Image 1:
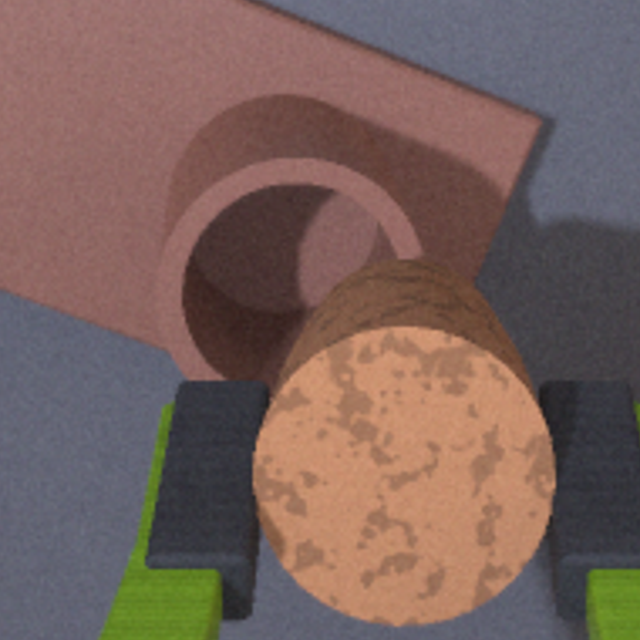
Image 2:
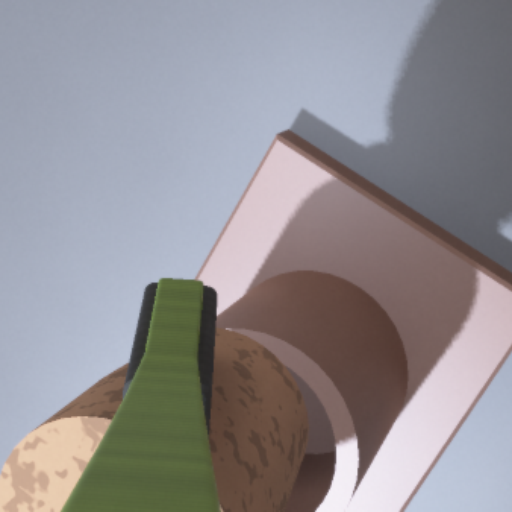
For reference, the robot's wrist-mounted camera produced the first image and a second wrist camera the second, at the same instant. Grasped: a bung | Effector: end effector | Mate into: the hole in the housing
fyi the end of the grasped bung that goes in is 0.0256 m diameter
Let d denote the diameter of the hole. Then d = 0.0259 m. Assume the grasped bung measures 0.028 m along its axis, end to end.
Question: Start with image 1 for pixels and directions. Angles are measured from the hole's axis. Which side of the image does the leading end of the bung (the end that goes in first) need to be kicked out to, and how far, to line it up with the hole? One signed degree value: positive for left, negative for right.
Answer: 6.3°

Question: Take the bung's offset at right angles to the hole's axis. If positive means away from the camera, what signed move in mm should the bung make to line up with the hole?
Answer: -4.1 mm

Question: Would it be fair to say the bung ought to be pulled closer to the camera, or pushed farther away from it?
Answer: pulled

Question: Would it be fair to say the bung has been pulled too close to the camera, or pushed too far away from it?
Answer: pushed

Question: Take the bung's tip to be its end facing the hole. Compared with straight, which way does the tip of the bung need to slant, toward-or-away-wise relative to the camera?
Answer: Toward the camera

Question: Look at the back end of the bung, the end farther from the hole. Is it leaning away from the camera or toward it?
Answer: Toward it

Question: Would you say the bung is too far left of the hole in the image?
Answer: No
